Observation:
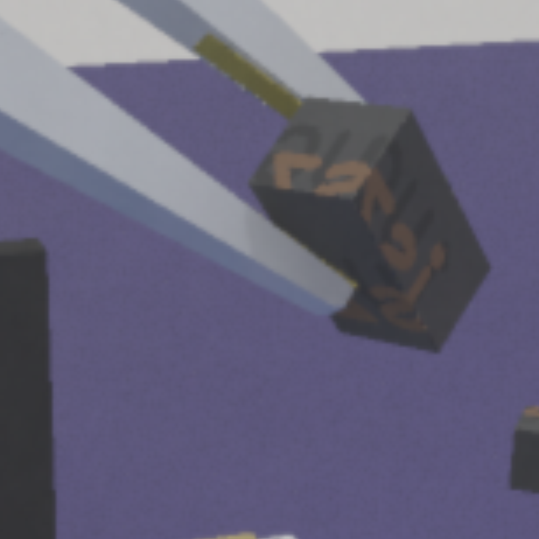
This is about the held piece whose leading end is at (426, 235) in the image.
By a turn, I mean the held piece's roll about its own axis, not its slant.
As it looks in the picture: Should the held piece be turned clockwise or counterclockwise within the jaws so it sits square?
Counterclockwise
